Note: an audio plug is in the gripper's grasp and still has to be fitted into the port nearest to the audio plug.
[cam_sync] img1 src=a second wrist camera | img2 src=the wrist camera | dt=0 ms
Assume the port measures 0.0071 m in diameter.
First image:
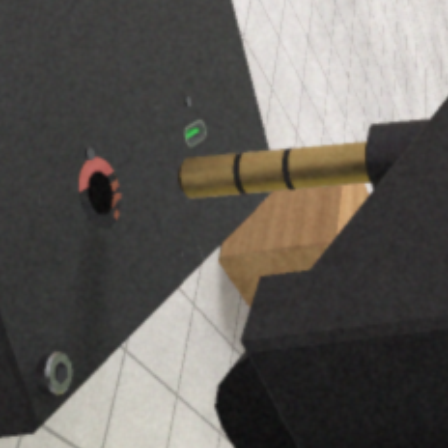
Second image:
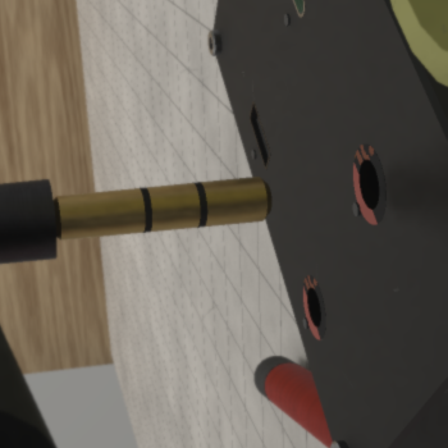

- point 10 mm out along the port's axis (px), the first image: (161, 183)
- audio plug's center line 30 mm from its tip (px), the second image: (51, 218)
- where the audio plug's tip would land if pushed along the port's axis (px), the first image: (100, 191)
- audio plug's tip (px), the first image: (184, 178)
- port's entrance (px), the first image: (100, 193)
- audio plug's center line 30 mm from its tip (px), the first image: (376, 161)
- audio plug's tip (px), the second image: (266, 198)
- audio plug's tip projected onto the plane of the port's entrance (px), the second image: (368, 184)
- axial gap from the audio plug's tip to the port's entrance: 13.7 mm
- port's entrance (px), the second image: (369, 184)
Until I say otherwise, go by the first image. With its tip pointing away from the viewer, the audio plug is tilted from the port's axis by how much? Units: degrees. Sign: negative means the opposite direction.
-1
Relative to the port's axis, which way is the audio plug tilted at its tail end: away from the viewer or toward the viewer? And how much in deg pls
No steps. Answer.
away, 1 degree
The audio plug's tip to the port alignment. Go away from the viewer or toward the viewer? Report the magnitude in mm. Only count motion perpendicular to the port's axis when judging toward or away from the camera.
toward, 0.1 mm
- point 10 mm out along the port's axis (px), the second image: (294, 194)
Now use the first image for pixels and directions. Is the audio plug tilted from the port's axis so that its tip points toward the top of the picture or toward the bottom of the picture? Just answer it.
up
